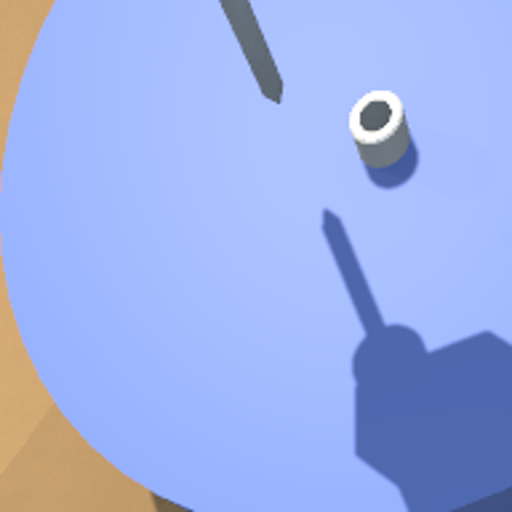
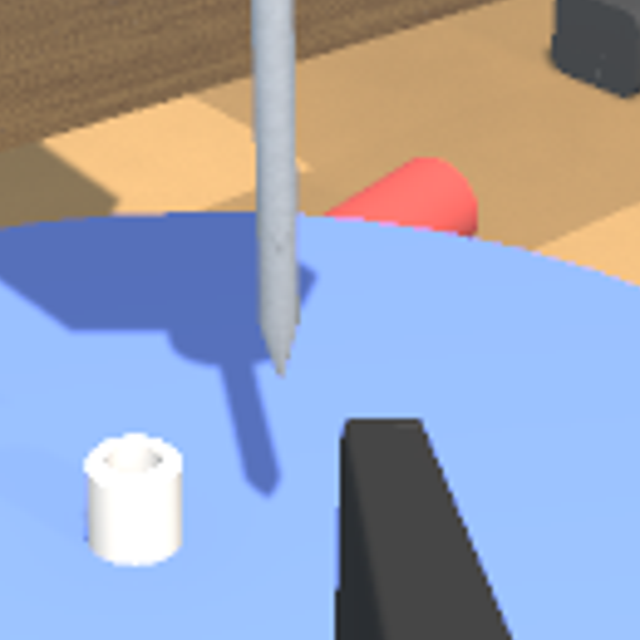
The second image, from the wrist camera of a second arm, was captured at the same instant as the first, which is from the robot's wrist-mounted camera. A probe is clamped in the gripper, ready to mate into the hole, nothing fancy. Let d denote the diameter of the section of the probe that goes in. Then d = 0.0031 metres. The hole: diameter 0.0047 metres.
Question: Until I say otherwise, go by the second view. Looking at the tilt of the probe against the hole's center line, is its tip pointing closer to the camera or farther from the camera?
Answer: Closer
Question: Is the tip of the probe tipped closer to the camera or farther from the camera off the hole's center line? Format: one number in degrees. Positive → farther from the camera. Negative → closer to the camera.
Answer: -5.5
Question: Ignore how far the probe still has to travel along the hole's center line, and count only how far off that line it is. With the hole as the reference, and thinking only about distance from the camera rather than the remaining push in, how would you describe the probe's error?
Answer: Closer to the camera than the target
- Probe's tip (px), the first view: [279, 102]
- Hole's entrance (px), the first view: [375, 115]
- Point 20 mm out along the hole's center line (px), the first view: [349, 35]
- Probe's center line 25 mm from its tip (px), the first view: [237, 9]
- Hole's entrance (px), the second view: [133, 459]
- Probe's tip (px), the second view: [280, 377]
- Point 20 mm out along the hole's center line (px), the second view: [127, 238]
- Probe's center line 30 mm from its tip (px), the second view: [272, 4]
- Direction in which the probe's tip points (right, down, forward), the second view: [0.04, 0.90, 0.44]
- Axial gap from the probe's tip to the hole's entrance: 9.3 mm
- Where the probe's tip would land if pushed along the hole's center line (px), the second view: [279, 478]
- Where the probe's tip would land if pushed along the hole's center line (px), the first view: [294, 134]
